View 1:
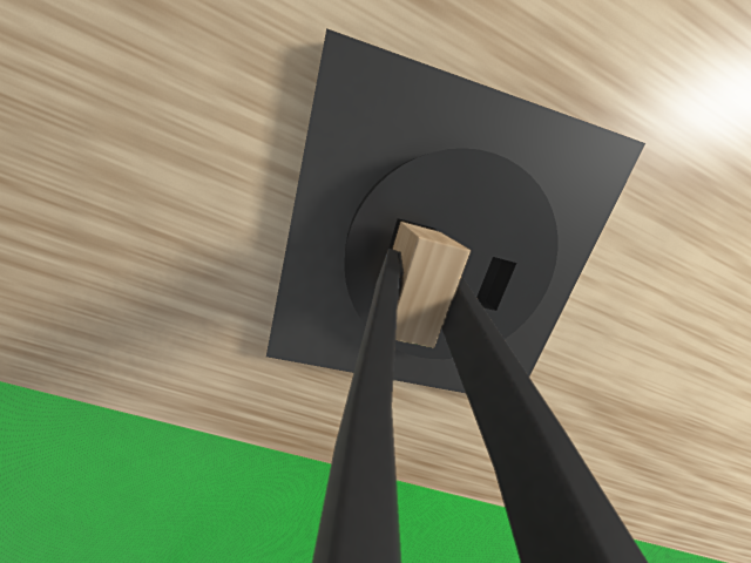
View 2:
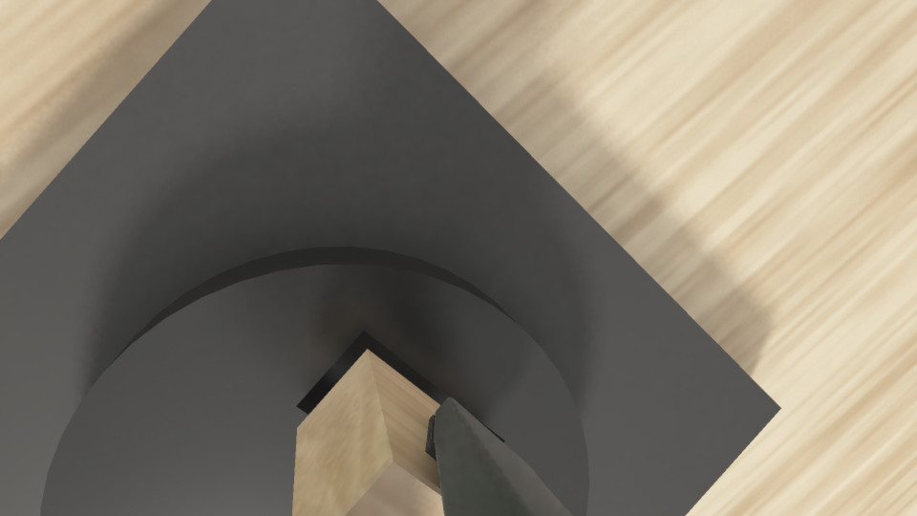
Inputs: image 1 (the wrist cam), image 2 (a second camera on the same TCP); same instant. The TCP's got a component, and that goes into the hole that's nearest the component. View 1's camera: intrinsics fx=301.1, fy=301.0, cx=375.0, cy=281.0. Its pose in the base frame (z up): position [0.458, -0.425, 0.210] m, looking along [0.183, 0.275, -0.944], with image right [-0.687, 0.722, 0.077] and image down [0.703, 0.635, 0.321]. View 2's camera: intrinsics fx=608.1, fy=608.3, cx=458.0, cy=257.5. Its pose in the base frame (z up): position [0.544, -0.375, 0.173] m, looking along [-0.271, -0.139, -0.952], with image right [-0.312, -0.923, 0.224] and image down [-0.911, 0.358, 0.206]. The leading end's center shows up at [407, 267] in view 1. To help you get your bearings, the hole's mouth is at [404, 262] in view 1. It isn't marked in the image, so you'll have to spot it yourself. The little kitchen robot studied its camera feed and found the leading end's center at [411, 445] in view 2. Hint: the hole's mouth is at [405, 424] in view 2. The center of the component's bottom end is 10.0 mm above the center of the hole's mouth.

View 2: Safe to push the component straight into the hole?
Yes. It's lined up and straight, so push it straight in.
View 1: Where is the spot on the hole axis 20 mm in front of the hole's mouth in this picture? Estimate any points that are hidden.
[411, 272]
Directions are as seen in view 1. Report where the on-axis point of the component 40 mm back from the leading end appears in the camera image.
[424, 292]
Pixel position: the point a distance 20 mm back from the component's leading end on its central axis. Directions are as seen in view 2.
[427, 496]
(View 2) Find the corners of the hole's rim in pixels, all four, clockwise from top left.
[363, 330], [505, 441], [443, 510], [296, 406]
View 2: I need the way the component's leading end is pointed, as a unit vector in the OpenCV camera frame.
[-0.22, -0.21, 0.95]
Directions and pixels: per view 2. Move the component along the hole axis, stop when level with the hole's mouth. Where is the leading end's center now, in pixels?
[405, 424]
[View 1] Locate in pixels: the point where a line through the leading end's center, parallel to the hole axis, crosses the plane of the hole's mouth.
[404, 262]
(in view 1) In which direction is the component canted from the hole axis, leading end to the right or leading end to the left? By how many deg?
0.0 degrees
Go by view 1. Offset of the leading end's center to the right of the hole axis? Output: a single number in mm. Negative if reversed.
+0.1
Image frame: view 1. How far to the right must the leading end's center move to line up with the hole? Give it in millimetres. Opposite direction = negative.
-0.1
